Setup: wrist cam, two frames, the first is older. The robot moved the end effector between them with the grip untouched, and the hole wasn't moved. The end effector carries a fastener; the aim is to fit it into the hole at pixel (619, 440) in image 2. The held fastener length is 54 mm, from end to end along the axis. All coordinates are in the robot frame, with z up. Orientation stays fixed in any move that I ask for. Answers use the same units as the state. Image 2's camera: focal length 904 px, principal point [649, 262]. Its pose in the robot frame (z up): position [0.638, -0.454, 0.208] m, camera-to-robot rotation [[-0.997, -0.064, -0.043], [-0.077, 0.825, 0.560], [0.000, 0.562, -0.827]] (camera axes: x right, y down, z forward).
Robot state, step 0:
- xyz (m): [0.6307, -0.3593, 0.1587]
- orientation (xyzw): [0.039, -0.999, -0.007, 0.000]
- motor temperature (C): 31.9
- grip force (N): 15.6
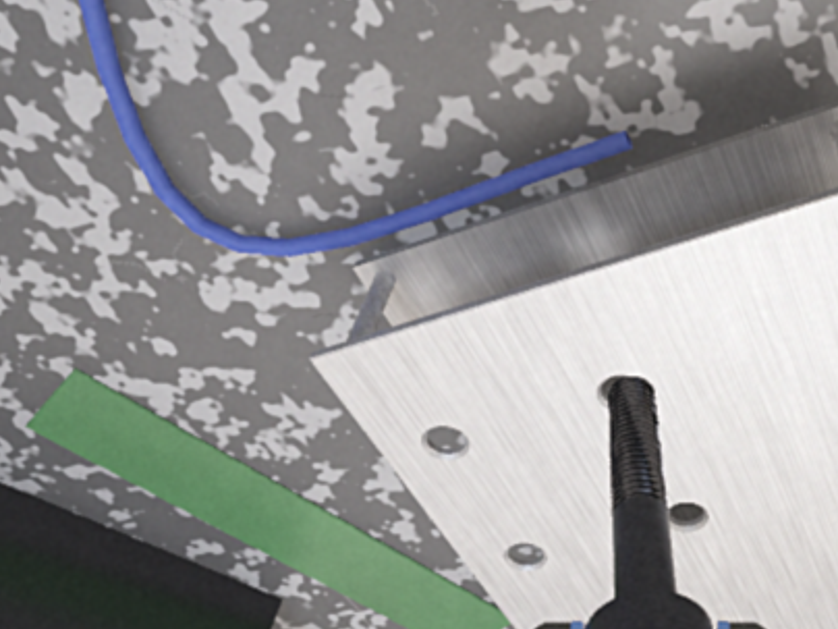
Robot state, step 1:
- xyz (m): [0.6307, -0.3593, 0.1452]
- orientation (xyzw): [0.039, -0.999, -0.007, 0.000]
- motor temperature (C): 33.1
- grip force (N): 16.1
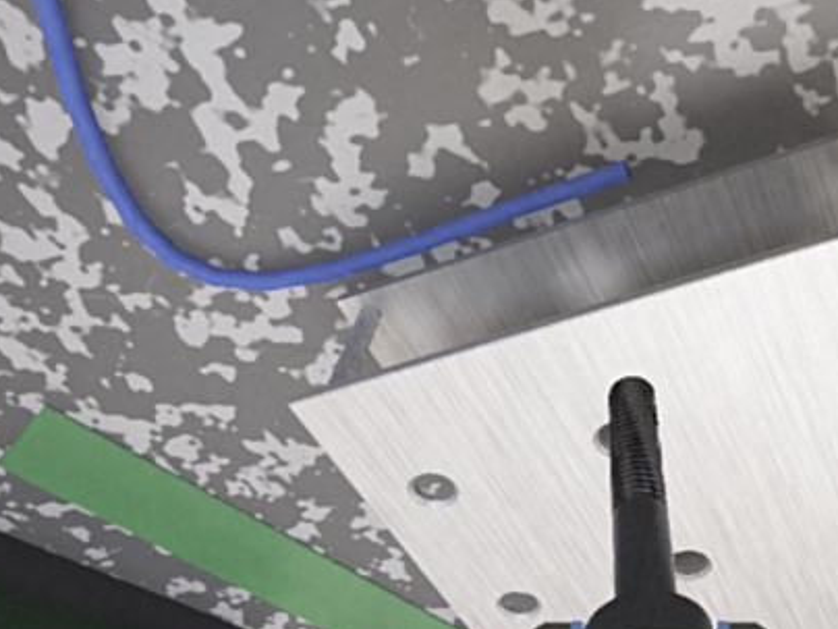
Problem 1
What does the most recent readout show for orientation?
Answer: [0.039, -0.999, -0.007, 0.000]
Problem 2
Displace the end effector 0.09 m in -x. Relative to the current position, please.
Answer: [-0.0900, 0.0000, 0.0000]
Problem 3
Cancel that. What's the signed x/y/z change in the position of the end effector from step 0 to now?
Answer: [0.0000, 0.0000, -0.0135]
